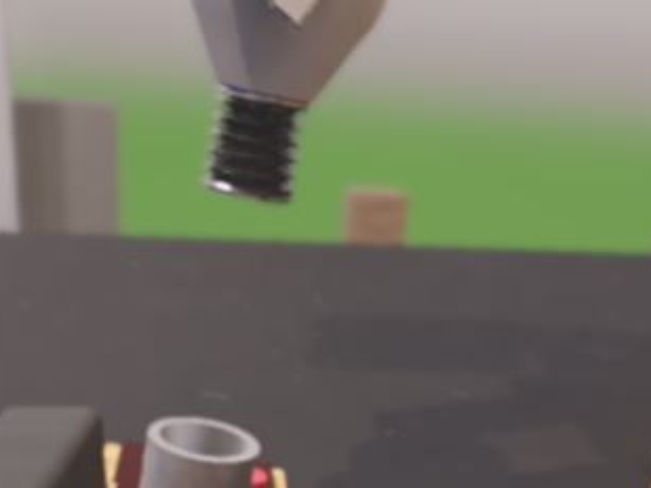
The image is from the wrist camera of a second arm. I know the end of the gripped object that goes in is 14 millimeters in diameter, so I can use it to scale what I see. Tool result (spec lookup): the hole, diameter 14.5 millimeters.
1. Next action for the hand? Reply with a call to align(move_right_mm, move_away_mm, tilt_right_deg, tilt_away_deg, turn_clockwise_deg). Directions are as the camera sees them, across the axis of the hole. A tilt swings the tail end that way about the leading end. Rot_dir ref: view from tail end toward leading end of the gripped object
align(-0.1, 0.0, 0, 0, 0)
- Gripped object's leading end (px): x=247, y=193
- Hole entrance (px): x=204, y=439
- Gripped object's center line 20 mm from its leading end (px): x=272, y=45
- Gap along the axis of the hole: 39 mm
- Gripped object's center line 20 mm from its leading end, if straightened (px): x=272, y=45
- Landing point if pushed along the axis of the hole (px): x=204, y=439
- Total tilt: 0°
